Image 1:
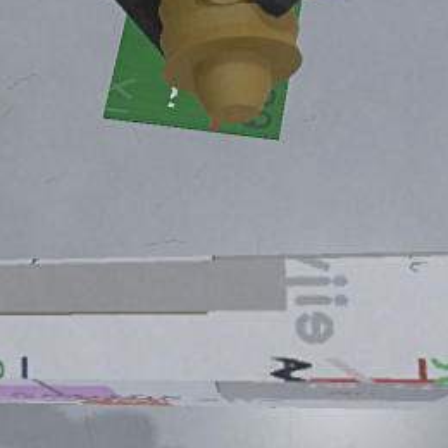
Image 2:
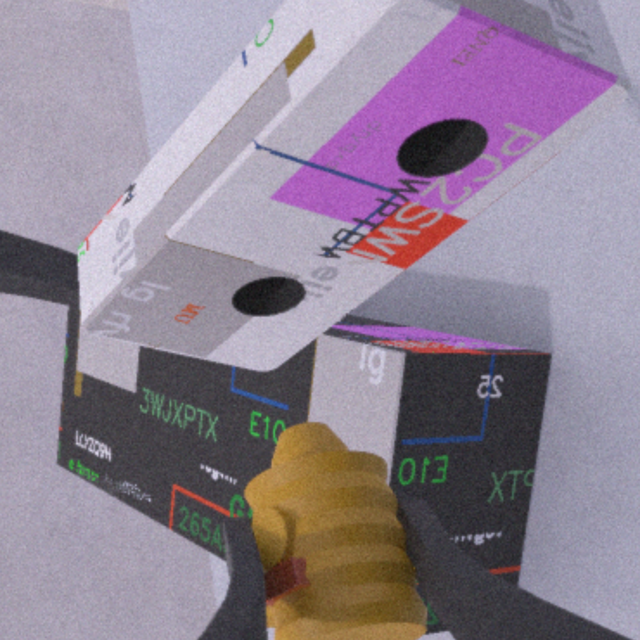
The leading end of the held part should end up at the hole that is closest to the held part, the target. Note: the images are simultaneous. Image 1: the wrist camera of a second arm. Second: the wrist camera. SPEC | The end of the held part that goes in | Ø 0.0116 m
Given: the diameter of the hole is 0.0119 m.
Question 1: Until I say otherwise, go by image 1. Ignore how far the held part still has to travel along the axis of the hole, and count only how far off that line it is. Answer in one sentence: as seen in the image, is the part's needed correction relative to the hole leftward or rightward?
Its needed correction is rightward.
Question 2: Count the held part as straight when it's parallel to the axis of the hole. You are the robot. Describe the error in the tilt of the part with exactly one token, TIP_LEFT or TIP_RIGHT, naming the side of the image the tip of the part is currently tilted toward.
TIP_RIGHT
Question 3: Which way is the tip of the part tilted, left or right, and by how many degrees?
Right, 2 degrees
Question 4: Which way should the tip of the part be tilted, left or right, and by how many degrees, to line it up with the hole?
Left, 2 degrees
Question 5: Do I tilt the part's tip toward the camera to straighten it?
No.
